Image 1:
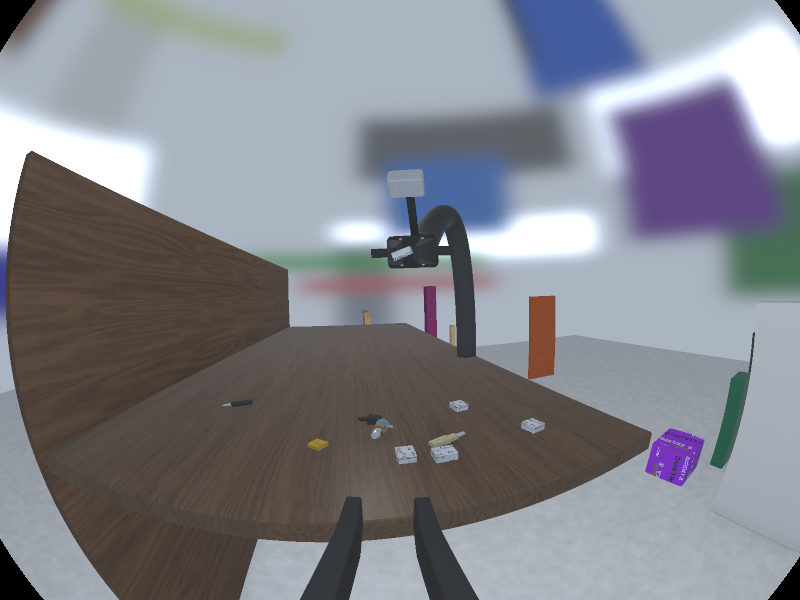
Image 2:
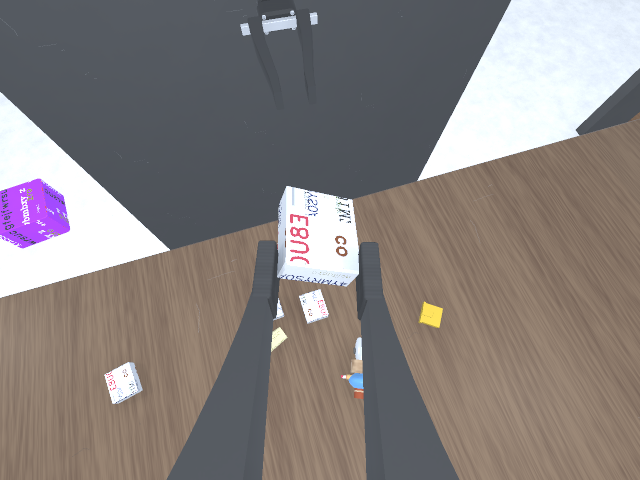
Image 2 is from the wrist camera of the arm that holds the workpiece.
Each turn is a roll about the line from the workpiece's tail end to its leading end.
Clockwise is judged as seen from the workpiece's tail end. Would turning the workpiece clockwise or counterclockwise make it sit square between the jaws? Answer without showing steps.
Counterclockwise
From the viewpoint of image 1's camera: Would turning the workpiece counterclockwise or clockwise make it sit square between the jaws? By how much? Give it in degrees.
Clockwise, 19.5°
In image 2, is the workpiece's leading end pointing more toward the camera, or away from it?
Away
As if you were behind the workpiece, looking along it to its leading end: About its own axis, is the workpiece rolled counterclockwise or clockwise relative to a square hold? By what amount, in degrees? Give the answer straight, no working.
Clockwise, 19.5°
